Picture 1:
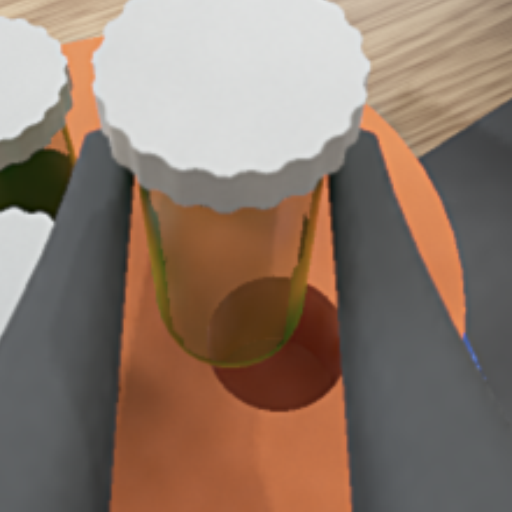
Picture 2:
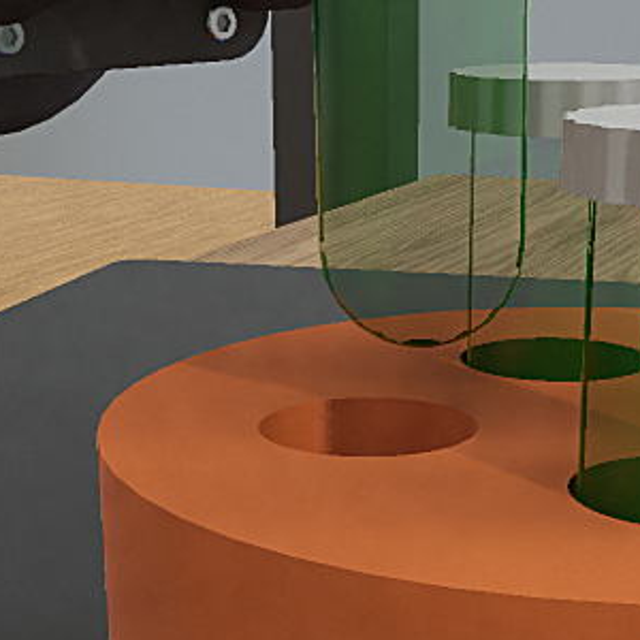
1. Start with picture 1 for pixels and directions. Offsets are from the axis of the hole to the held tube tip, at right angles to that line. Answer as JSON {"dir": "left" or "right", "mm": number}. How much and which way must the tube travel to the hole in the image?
{"dir": "right", "mm": 8}

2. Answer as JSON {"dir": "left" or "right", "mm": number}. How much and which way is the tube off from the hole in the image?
{"dir": "left", "mm": 8}
